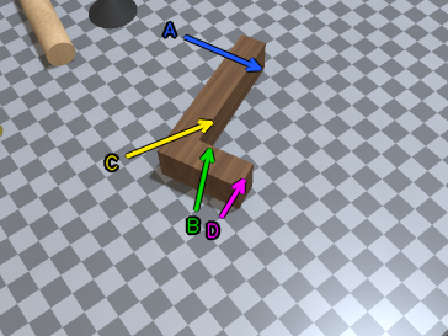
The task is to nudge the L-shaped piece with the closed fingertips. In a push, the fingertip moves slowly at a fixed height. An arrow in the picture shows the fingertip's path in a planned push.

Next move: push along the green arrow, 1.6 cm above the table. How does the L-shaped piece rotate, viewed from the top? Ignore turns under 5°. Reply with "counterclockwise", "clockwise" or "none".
none
